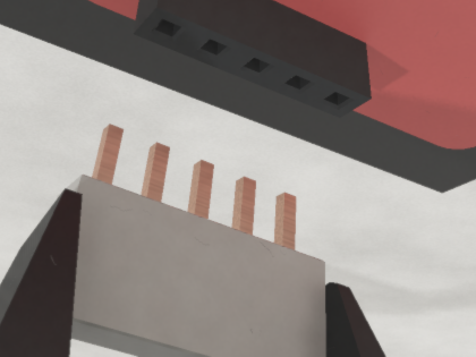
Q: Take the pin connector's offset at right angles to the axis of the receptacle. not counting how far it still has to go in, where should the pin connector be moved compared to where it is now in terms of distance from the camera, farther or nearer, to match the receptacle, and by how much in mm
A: nearer, 10 mm

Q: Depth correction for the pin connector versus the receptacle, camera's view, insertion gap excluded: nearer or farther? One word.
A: nearer

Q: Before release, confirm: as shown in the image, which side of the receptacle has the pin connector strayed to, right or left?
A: Left

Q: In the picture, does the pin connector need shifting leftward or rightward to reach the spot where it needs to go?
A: It needs shifting rightward.

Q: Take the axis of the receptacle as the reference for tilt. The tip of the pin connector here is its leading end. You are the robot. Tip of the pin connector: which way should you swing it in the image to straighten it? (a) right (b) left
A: b

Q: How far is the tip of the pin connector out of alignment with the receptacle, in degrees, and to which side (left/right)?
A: 2 degrees, right

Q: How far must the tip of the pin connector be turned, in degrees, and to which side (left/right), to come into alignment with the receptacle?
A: 2 degrees, left
